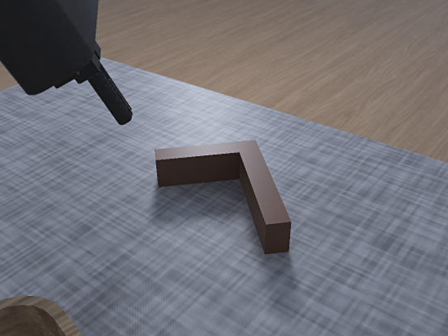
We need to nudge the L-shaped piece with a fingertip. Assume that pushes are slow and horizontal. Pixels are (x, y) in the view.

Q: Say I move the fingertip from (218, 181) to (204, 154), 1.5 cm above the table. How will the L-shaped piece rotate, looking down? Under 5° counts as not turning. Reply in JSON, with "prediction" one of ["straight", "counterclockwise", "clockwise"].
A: {"prediction": "clockwise"}
